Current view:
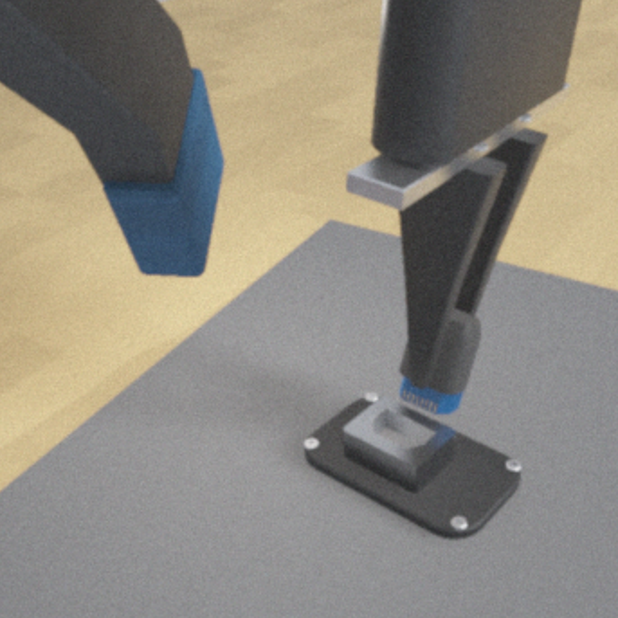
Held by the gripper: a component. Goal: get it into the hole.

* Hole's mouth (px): (399, 429)
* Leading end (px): (425, 402)
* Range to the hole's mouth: 32.6 cm
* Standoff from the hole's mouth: 3 mm
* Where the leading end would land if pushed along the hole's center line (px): (425, 408)
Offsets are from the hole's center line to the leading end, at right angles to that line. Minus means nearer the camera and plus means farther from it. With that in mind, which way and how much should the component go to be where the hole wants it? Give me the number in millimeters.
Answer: -13 mm
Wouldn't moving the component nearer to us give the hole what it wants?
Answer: Yes
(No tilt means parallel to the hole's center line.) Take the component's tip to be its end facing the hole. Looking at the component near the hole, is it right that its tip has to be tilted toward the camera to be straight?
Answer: No
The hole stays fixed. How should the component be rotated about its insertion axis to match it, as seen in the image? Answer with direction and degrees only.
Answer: clockwise 6.6 degrees
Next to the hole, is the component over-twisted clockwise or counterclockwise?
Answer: counterclockwise
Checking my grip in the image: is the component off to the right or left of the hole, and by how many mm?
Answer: Right, 9 mm
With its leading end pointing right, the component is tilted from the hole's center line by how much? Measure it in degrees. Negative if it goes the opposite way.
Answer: -12.0
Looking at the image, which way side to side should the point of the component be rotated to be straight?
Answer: Right
